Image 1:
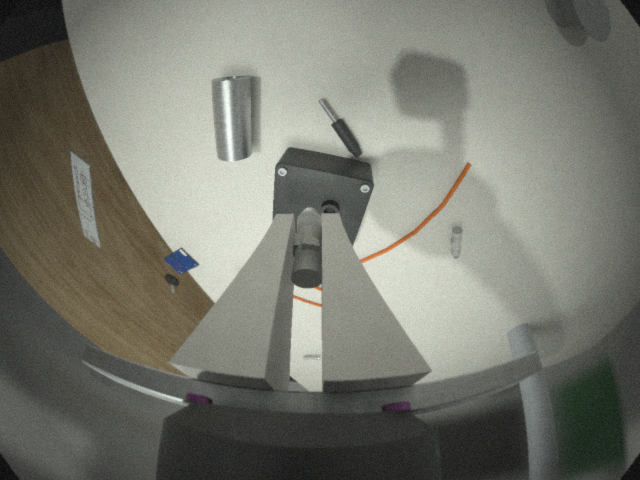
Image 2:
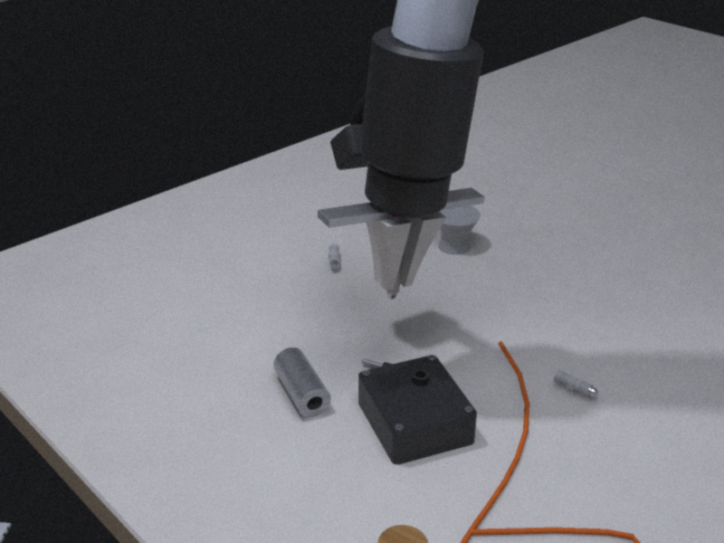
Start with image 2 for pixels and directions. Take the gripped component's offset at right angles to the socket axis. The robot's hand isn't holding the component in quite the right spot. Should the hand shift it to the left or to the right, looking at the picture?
It should shift it to the right.
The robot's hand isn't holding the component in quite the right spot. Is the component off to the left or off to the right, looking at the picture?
It's off to the left.
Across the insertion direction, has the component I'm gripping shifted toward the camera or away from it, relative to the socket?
It has shifted away from the camera.
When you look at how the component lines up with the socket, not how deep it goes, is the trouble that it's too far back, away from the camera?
Yes
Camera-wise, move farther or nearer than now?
Nearer
